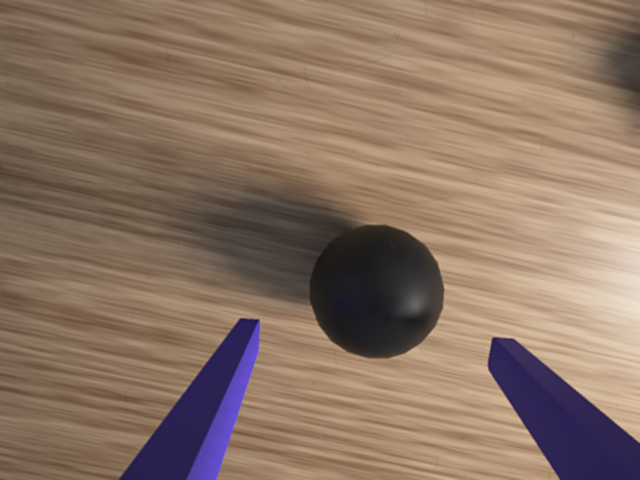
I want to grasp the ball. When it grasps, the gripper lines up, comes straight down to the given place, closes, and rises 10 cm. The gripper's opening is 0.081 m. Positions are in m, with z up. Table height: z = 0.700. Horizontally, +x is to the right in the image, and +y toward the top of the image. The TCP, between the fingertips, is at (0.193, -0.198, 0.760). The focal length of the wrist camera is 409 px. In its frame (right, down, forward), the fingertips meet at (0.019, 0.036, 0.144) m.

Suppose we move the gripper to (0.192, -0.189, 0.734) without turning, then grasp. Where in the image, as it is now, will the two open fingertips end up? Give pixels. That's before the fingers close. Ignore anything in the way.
(267, 286) and (466, 301)

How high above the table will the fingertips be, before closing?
0.034 m

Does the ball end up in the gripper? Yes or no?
Yes

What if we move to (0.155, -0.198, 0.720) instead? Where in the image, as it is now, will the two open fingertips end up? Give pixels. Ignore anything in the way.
(191, 293) and (371, 307)
